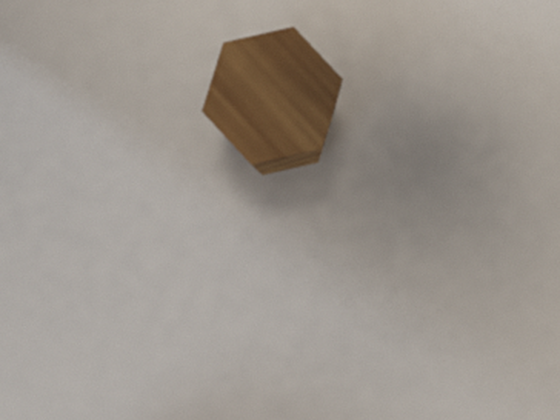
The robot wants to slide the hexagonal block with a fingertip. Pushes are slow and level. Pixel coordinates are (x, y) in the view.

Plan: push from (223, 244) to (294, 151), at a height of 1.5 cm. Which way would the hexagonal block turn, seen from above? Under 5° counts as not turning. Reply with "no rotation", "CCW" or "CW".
CCW
